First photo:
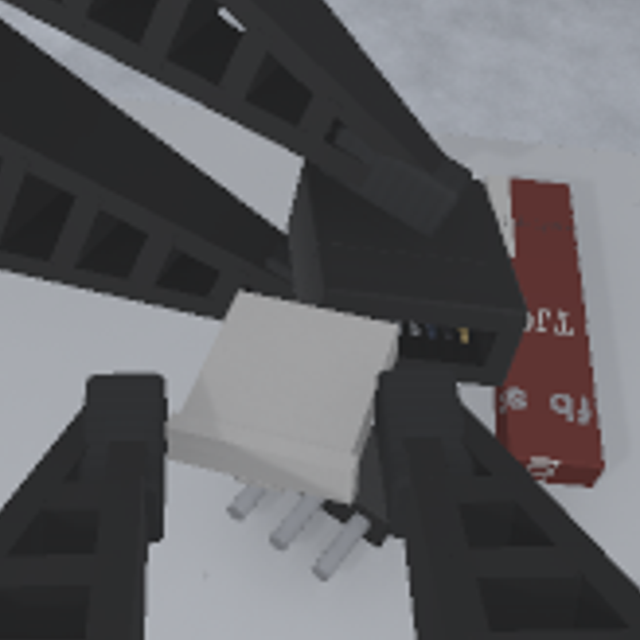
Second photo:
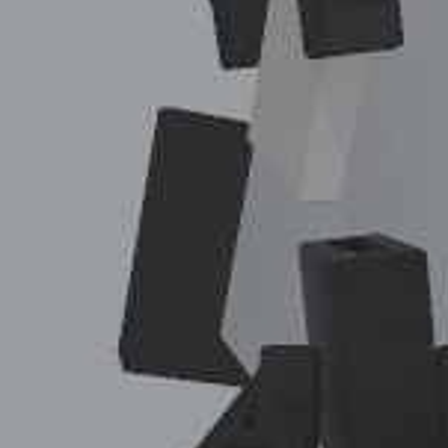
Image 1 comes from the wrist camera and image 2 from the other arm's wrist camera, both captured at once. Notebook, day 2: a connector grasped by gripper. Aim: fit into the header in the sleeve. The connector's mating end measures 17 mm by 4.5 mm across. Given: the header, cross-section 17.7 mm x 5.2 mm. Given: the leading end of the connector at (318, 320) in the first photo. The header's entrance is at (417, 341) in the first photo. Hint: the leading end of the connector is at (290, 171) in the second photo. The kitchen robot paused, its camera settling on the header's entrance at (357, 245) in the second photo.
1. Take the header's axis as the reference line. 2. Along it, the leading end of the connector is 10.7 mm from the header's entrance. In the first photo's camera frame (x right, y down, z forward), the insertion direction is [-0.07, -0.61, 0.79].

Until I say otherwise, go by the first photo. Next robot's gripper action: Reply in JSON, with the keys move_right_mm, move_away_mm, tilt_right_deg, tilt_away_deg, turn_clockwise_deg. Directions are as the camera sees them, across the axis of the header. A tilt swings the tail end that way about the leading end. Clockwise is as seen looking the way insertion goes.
{"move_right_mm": 10.1, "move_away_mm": 14.3, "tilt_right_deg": 23, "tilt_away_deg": -4, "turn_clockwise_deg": 12}

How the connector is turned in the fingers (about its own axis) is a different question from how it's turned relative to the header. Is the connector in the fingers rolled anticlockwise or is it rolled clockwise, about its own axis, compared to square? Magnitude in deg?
Anticlockwise, 2°
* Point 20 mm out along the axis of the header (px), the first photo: (446, 463)
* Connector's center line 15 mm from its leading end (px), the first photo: (273, 428)
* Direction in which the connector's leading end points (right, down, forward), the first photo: [0.32, -0.68, 0.66]
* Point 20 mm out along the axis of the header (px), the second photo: (341, 82)
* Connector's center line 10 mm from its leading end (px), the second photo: (306, 82)
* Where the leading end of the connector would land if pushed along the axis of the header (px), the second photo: (300, 268)
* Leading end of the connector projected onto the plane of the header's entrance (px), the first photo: (308, 260)

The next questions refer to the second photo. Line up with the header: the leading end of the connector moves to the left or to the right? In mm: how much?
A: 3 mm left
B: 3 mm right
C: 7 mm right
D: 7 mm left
C
